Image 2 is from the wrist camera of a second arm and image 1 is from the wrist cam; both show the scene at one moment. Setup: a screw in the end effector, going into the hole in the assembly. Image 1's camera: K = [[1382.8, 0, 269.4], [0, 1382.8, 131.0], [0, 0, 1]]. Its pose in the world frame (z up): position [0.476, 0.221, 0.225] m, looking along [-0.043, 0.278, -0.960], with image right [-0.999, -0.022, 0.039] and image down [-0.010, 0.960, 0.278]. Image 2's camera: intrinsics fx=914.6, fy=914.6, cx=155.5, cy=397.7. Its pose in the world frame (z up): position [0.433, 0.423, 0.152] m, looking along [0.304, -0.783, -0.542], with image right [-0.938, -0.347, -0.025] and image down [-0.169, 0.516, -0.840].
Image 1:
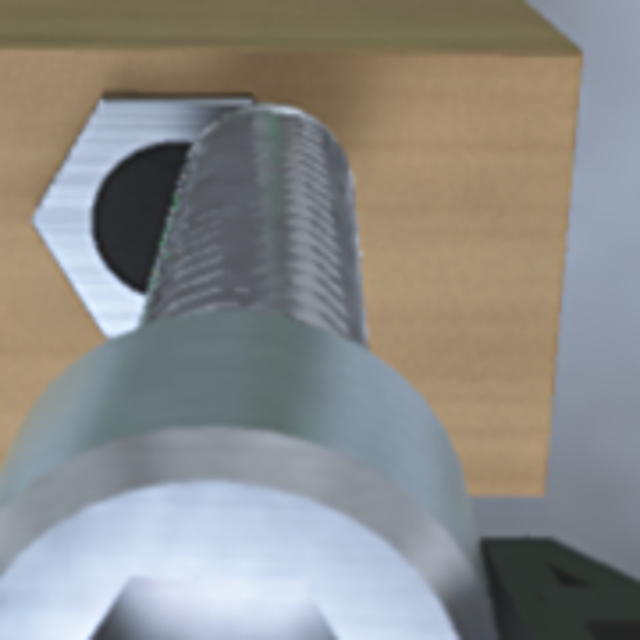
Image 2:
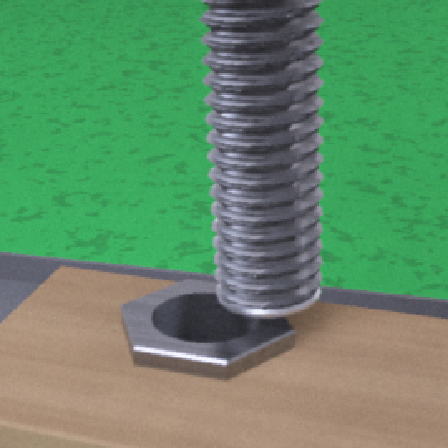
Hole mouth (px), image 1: (176, 223)
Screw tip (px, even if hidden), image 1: (268, 182)
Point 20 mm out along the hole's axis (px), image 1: (171, 288)
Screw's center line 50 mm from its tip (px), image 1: (248, 377)
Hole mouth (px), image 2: (205, 316)
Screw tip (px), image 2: (268, 296)
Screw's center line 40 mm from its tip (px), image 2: (262, 76)
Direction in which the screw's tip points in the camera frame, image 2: [0.09, 0.85, 0.52]
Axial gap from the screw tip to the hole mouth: 3.0 mm
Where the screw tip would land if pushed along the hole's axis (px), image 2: (268, 310)
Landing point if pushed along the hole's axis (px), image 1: (267, 174)

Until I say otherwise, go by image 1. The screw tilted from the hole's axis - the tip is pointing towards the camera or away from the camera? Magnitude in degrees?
0°

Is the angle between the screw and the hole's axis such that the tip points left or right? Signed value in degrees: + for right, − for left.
4

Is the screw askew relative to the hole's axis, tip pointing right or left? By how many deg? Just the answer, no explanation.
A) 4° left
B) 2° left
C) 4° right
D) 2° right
C

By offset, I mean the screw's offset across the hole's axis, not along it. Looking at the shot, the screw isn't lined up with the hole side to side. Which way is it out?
Right

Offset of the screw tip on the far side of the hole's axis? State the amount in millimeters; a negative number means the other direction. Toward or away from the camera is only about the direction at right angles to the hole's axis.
-5.8

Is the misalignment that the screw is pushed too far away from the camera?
No
